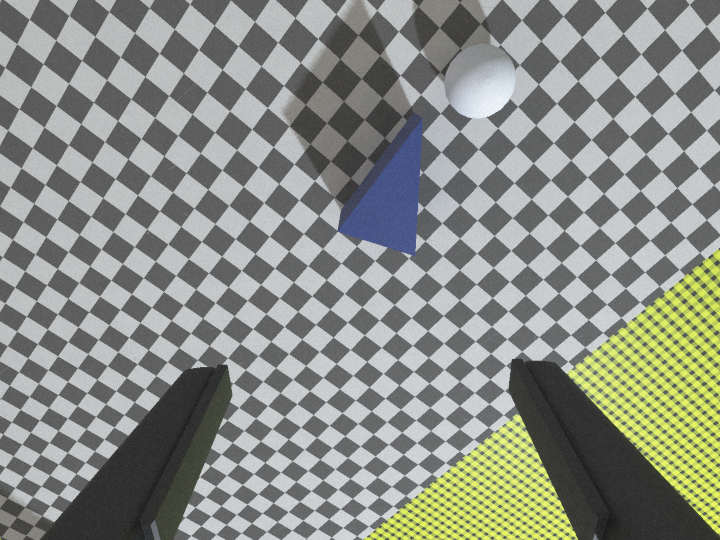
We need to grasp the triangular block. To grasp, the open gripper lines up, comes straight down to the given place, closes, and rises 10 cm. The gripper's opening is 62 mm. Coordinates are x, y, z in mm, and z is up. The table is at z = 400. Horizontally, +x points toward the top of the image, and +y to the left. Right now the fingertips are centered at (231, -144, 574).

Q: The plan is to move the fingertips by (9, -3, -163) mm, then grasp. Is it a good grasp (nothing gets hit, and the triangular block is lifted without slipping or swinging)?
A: Yes.

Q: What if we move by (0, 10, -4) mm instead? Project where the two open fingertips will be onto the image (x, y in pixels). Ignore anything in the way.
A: (193, 368) and (460, 363)

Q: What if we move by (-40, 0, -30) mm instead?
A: (269, 427) and (465, 424)

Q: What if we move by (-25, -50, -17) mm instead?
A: (435, 419) and (660, 415)

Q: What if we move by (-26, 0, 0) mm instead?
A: (242, 466) and (496, 462)

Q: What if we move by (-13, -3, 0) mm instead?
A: (251, 426) and (517, 422)

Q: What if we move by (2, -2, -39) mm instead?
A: (270, 296) and (478, 291)

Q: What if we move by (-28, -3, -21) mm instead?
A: (270, 417) and (486, 413)
